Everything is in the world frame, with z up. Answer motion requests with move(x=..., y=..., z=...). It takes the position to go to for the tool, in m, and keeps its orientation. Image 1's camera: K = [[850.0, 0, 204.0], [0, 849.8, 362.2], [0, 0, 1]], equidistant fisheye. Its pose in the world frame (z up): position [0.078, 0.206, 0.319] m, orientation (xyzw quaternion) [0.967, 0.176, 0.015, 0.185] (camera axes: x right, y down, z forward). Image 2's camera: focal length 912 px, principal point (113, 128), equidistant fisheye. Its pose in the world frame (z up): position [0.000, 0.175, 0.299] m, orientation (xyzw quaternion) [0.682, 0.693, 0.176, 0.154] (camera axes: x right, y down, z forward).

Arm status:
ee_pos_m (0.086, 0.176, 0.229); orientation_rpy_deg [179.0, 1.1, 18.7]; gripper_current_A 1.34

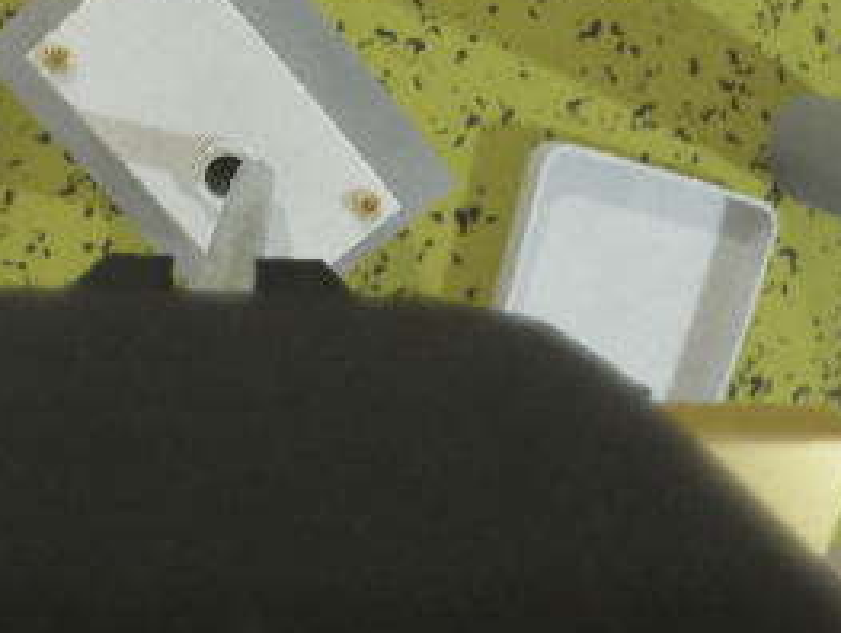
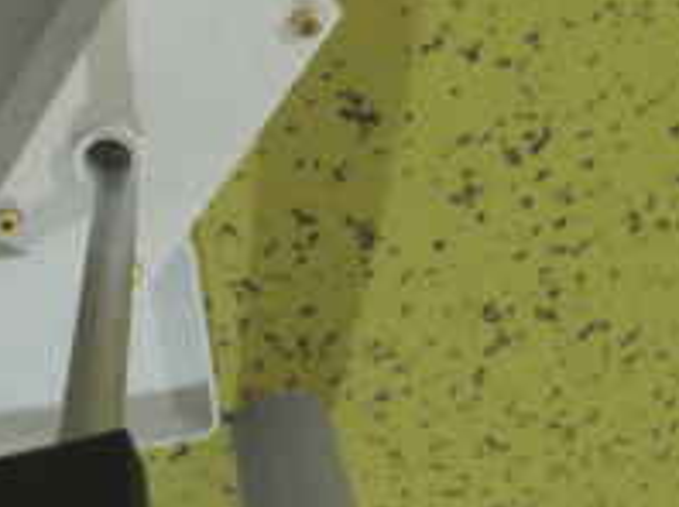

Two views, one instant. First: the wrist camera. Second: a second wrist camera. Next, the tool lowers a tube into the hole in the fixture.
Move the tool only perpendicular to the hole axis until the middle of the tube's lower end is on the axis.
move(x=0.081, y=0.174, z=0.229)

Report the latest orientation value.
[179.0, 1.1, 18.7]

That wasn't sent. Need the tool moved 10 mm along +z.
move(x=0.086, y=0.176, z=0.239)
